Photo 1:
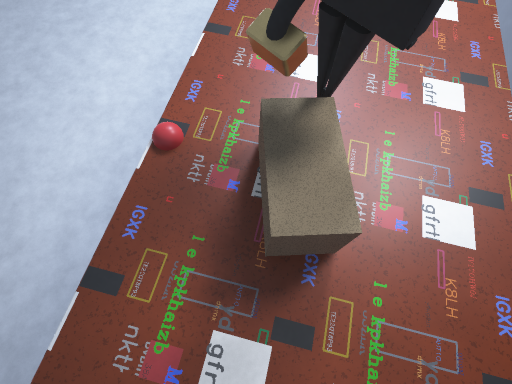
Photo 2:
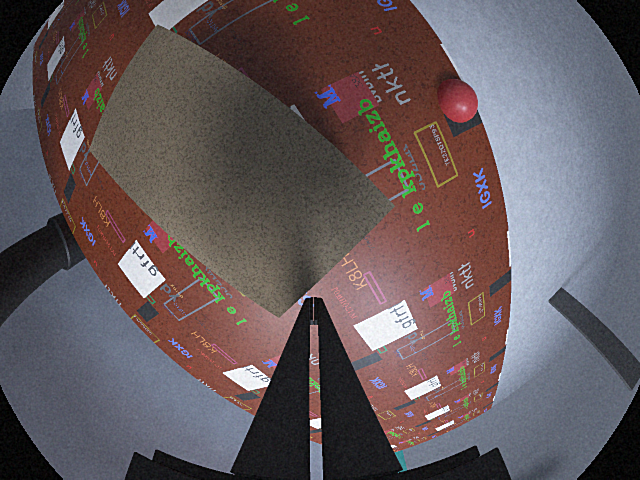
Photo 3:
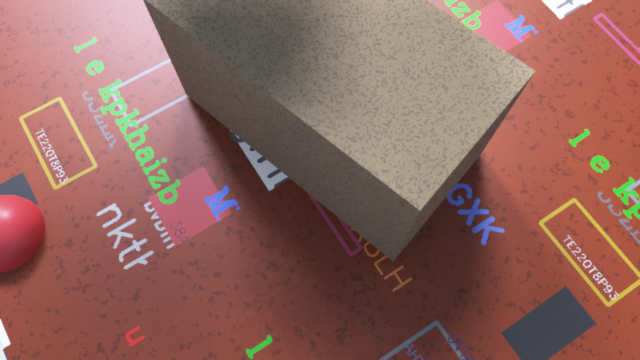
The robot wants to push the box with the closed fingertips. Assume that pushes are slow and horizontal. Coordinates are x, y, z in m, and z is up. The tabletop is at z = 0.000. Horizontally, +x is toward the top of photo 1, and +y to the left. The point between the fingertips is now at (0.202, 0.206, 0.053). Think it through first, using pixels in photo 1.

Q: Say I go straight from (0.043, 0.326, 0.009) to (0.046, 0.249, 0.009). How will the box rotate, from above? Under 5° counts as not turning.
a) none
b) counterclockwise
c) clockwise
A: Center of mass: (299, 178)
Path: (221, 234) to (287, 232)
Looking along the push, its line passes 0.053 m right of the center of mass.
Pushing on the right turns it counterclockwise.
Answer: b
